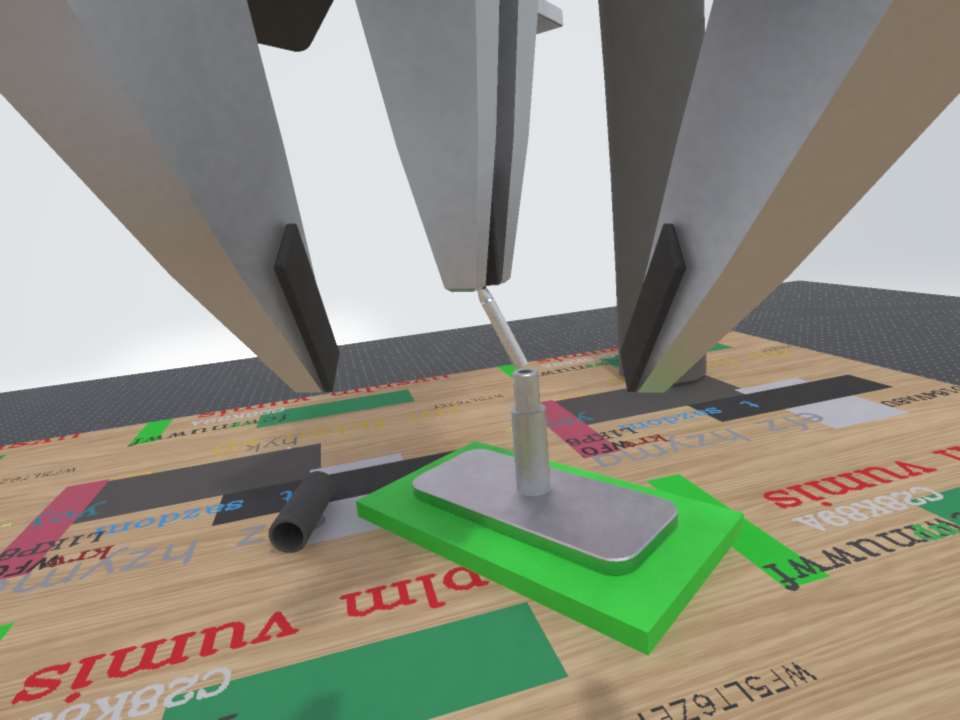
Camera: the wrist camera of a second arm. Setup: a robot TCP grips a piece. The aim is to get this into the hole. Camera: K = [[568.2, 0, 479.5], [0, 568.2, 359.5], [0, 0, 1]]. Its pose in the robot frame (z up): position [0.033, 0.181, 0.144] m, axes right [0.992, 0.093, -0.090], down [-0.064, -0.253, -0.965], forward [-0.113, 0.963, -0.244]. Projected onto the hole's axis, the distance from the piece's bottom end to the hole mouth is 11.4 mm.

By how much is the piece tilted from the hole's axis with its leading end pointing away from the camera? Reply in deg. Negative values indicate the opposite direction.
8

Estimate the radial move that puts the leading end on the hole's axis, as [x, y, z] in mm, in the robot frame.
[-0.3, 33.5, 0.0]

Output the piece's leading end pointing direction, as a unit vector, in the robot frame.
[0.37, 0.15, -0.92]

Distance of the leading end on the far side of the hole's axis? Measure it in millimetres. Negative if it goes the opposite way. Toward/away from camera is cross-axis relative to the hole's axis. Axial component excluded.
-33.5

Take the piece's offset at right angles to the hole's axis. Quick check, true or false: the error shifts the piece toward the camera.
True

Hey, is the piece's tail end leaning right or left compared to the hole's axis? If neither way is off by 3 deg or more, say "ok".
left

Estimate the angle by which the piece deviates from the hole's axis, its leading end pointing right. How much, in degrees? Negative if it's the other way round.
22

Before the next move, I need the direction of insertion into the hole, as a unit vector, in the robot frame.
[0.00, 0.00, -1.00]

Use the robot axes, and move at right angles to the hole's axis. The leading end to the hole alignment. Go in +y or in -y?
+y
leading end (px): (522, 366)
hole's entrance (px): (525, 371)
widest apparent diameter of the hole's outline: 15 px
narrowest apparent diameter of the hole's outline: 4 px
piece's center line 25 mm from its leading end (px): (488, 303)
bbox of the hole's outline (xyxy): [517, 369, 532, 373]
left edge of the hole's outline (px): (517, 372)
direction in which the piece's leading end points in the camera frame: [0.46, 0.83, 0.33]
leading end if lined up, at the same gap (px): (523, 344)
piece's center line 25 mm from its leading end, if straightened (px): (516, 293)
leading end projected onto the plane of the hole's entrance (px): (524, 397)
